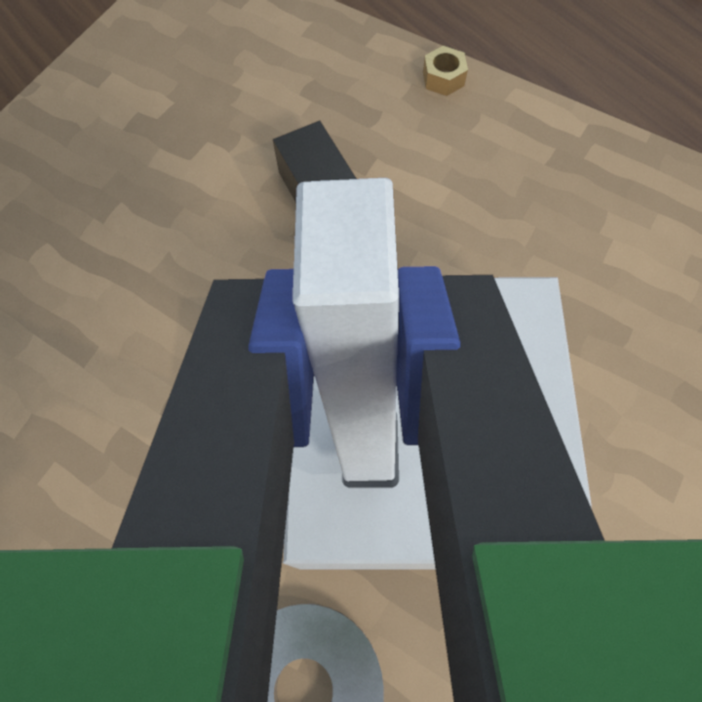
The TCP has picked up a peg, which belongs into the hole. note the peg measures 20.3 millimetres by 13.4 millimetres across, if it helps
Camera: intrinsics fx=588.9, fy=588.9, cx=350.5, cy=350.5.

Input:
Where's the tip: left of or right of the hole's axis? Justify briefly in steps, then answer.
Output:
Tip at [368, 444], hole at [370, 447]
Gap along the axis ≈ 8.3 mm
Pushed straight in, it lands at [367, 450]
Its miss has a component of 2.3 px left
Scale that way ≈ 3.49 px/mm
Offset = 2.3 / 3.49 = 0.7 mm
Answer: left

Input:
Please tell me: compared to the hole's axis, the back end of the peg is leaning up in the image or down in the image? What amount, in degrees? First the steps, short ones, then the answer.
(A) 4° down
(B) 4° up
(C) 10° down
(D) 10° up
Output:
Tip at [368, 444]
50 mm back along its center line: [359, 368]
If it were straight, that would be at [372, 385]
The difference has a component of 17.4 px up in the image
At about 4.82 px/mm, that's 17.4 / 4.82 = 3.6 mm
Its back end leans asin(3.6 / 50) = 4° that way, so its tip points down in the image
Answer: B

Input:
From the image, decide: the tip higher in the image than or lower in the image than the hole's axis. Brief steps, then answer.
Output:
Tip at [368, 444], hole at [370, 447]
Gap along the axis ≈ 8.3 mm
Pushed straight in, it lands at [367, 450]
Its miss has a component of 3.9 px down in the image
Scale that way ≈ 3.45 px/mm
Offset = 3.9 / 3.45 = 1.1 mm
Answer: lower

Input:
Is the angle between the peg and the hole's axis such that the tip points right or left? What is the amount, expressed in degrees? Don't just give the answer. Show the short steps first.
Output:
Tip at [368, 444]
50 mm back along its center line: [359, 368]
If it were straight, that would be at [372, 385]
The difference has a component of 13.0 px left
At about 5.11 px/mm, that's 13.0 / 5.11 = 2.5 mm
Its back end leans asin(2.5 / 50) = 3° that way, so its tip points right
Answer: right, 3°
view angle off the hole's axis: 13°
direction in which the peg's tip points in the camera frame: [0.06, 0.44, 0.90]
